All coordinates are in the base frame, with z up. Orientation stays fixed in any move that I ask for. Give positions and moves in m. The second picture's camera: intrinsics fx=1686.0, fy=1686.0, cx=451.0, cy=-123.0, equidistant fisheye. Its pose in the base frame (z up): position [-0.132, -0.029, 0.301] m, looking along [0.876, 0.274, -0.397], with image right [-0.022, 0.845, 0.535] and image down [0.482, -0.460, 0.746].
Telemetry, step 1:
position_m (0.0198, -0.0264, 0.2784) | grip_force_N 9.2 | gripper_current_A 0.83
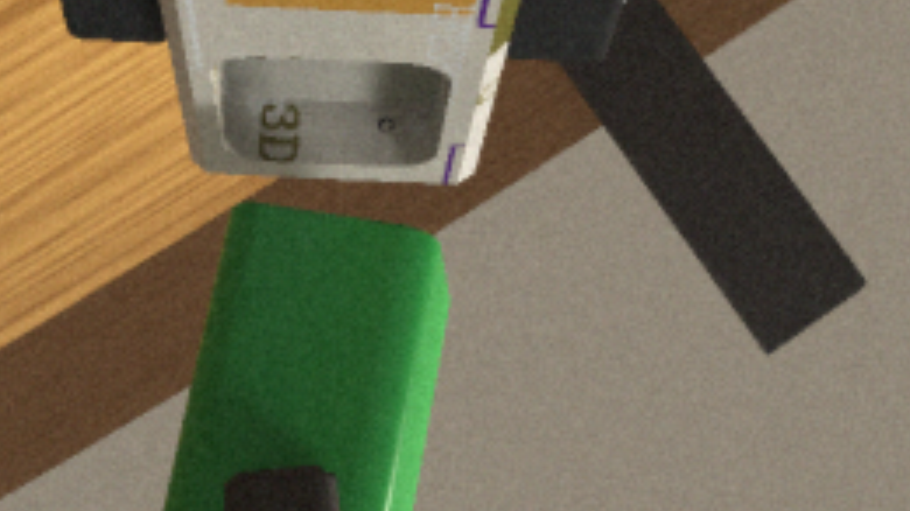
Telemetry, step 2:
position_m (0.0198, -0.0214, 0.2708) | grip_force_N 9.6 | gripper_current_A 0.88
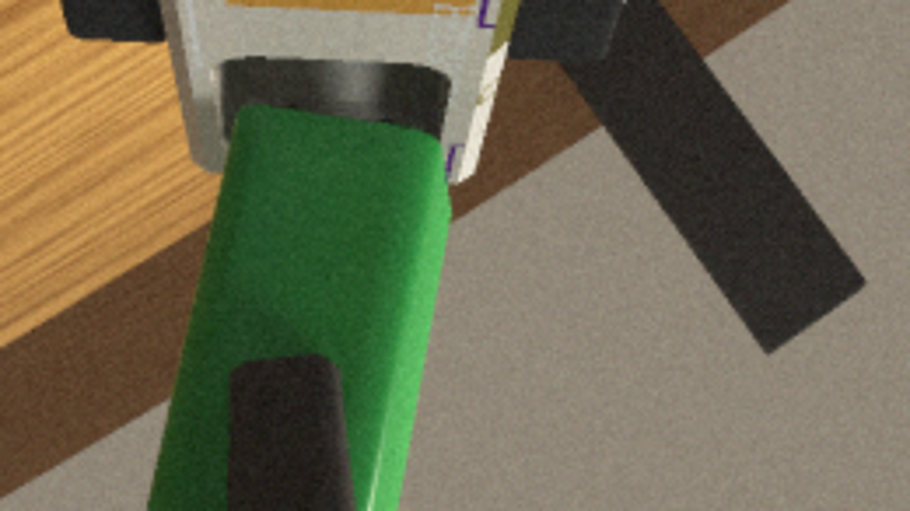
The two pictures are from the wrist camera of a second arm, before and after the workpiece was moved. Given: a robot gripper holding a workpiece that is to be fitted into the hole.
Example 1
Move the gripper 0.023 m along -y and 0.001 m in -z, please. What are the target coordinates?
(0.0198, -0.0444, 0.2698)
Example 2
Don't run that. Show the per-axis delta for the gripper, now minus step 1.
(0.0000, 0.0050, -0.0076)
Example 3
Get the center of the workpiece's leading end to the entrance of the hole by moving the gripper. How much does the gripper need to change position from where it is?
(-0.0062, 0.0000, -0.0029)
